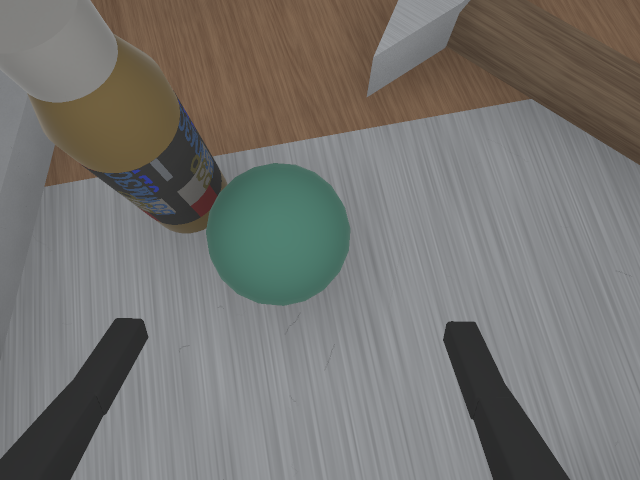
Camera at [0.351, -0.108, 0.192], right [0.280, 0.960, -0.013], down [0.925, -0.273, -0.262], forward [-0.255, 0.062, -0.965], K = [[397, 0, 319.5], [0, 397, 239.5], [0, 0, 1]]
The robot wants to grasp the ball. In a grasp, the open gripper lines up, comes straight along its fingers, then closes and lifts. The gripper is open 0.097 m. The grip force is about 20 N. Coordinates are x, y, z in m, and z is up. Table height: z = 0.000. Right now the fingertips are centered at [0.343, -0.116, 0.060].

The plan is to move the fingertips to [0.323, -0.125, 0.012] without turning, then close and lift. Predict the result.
A finger catches its edge, and pushes it aside.

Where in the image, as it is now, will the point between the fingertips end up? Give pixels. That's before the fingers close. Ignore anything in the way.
[272, 296]

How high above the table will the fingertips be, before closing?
0.012 m

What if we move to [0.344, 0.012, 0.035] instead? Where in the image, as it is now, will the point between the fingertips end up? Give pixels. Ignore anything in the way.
[604, 244]
